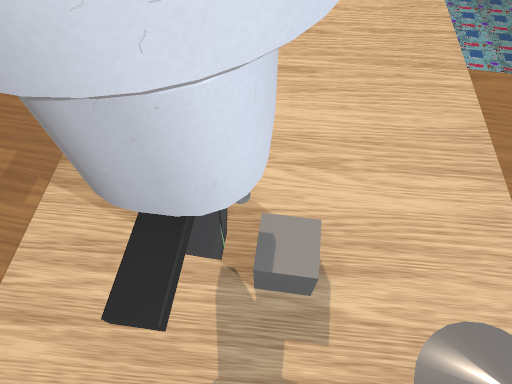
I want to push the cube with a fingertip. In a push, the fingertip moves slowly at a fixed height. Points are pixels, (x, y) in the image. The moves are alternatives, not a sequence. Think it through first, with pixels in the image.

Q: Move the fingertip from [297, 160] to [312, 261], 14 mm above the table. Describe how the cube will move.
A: Center of mass: [286, 255]
Looking along the push, its line passes 12 mm left of the center of mass.
Pushing on the left turns it clockwise.
Answer: It slides, and turns clockwise by about 55° (seen from above).

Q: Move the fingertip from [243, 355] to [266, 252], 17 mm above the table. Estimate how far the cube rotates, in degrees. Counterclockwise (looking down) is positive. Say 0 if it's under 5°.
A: Center of mass: [286, 255]
Looking along the push, its line passes 10 mm left of the center of mass.
Pushing on the left turns it clockwise.
Answer: -44
